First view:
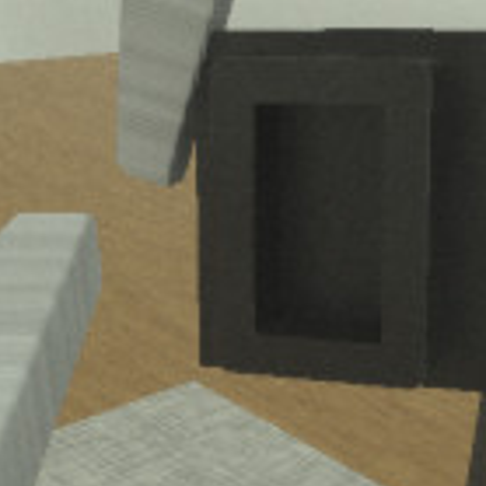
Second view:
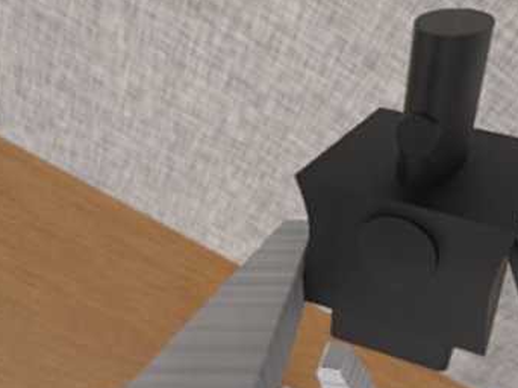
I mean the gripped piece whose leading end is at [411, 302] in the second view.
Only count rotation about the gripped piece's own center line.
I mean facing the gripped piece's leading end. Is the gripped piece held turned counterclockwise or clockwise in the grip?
Counterclockwise

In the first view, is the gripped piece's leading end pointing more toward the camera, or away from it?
Toward

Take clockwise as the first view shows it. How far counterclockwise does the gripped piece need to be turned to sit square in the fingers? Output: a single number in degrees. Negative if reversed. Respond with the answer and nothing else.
-16.6
